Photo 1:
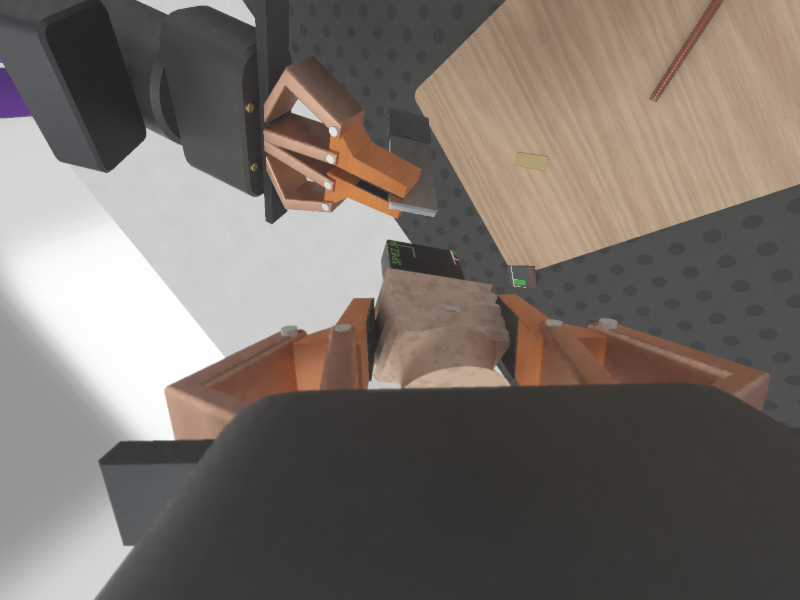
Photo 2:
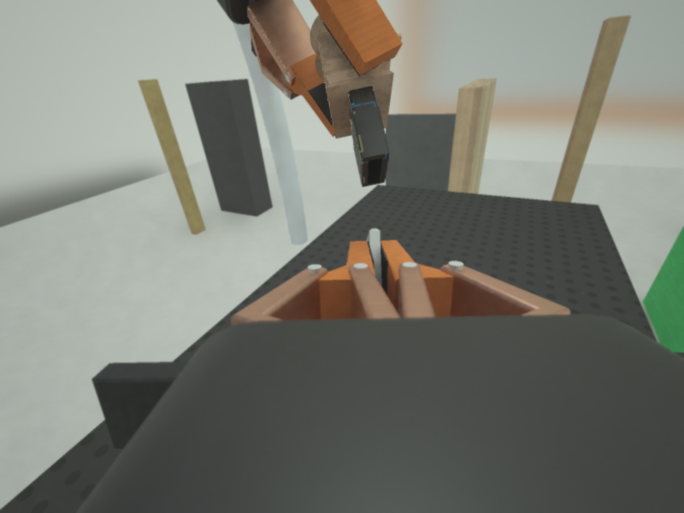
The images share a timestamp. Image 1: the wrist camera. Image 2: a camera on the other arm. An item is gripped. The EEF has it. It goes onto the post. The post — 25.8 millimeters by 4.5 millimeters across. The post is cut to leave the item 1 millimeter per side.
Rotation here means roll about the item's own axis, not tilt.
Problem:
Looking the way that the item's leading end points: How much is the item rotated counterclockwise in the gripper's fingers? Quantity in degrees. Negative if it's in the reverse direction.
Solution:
-17
